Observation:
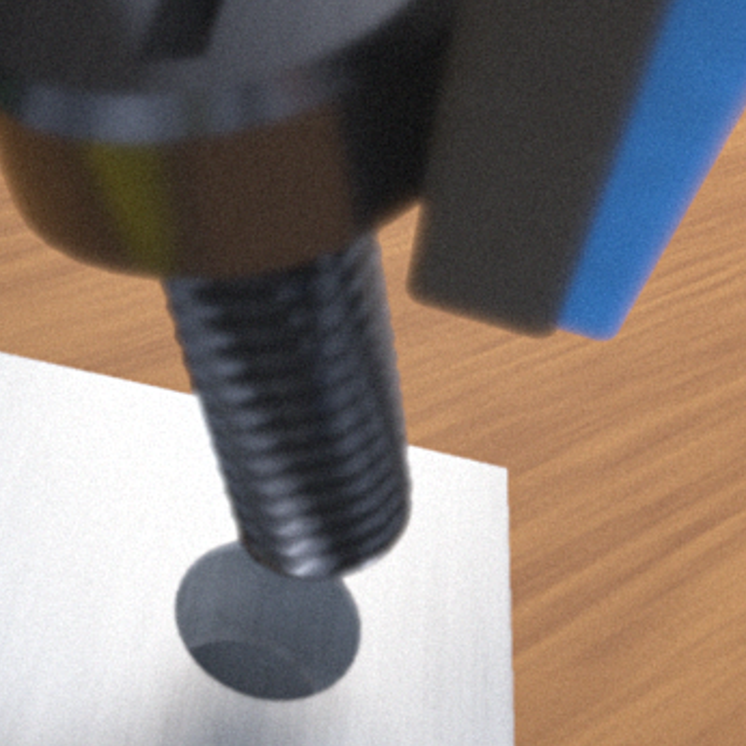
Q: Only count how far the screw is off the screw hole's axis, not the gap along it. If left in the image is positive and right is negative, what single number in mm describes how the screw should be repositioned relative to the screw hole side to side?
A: +1.8 mm
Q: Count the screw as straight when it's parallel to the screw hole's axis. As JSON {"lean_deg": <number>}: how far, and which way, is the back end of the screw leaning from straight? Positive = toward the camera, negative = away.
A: {"lean_deg": 7.3}
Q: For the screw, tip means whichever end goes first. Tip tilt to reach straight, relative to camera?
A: 7.3° toward the camera.
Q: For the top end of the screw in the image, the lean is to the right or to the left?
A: left
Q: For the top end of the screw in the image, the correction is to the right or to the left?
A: right
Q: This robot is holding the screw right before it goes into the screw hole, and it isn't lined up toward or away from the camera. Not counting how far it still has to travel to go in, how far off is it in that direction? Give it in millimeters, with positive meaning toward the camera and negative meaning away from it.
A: -3.9 mm
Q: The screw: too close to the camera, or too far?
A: Too far
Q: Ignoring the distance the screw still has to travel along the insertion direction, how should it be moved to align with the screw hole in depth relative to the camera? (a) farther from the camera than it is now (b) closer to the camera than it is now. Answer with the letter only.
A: b
